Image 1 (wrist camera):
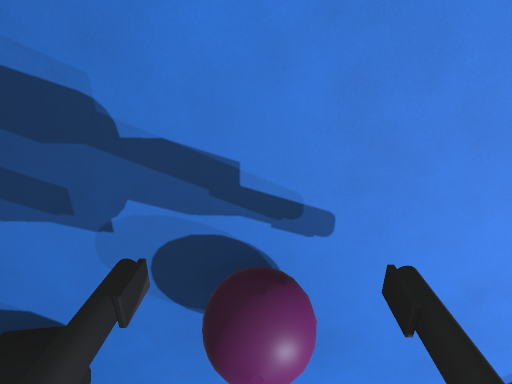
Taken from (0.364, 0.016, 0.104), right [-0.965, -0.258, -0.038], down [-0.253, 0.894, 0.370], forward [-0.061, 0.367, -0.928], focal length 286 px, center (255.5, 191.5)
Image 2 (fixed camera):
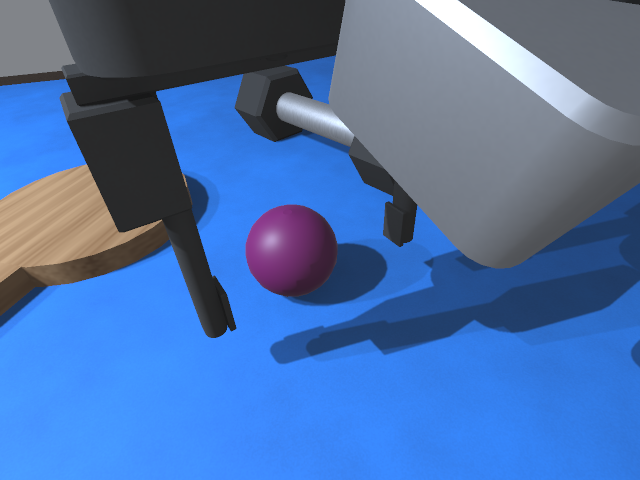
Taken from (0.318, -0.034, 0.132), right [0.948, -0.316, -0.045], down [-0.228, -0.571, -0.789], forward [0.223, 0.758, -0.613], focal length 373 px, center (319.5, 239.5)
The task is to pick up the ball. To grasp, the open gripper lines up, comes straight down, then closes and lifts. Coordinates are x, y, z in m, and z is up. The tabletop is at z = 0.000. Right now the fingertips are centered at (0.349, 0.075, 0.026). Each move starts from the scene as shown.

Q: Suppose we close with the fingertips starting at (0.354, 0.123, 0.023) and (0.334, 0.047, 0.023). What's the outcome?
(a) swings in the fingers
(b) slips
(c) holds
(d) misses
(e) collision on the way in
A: c

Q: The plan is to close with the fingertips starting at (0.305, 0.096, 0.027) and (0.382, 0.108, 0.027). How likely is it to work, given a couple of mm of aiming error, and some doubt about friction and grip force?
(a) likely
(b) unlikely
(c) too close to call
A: c

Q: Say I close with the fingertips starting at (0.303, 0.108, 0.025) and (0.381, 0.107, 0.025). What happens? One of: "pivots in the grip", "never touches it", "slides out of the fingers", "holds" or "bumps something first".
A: holds

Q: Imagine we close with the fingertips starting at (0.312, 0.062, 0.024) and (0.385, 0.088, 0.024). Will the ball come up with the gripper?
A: No

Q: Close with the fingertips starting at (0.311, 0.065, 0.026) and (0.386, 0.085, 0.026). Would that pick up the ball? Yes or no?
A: No

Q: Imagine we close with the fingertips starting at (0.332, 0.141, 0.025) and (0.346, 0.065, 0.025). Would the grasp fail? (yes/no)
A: no

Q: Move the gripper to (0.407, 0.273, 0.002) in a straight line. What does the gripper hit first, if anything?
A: The ball
